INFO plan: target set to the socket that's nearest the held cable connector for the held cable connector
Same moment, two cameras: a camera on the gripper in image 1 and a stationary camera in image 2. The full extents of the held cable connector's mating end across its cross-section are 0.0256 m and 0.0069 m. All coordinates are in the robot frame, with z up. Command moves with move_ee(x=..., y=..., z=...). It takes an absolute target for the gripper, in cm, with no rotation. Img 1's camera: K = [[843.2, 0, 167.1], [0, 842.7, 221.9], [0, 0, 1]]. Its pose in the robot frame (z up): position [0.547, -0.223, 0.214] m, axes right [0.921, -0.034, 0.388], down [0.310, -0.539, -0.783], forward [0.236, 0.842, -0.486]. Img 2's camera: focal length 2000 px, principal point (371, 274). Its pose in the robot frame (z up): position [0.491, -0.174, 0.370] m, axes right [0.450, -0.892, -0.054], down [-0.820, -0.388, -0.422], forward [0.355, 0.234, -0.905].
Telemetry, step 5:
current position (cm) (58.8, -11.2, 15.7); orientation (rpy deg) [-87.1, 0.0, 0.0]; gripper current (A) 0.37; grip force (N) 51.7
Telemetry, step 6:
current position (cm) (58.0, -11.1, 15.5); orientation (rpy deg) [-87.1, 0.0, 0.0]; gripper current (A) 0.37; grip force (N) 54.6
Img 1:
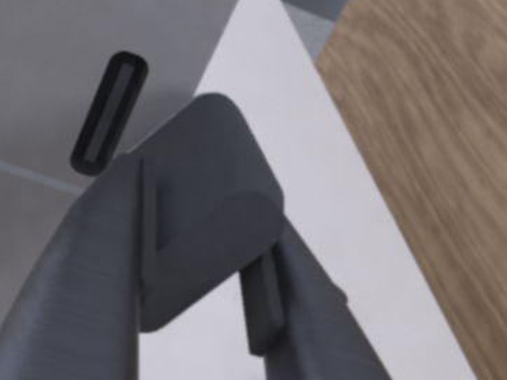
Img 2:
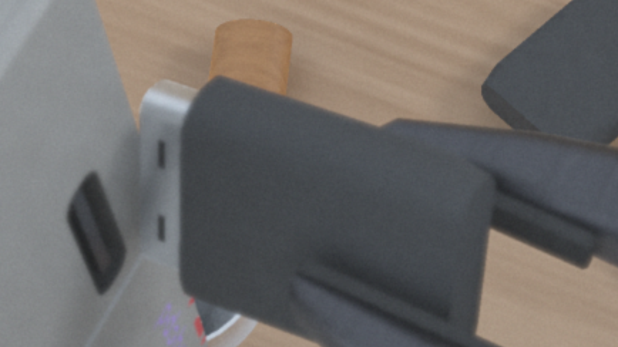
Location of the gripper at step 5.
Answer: (58.8, -11.2, 15.7)

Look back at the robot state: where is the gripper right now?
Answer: (58.0, -11.1, 15.5)
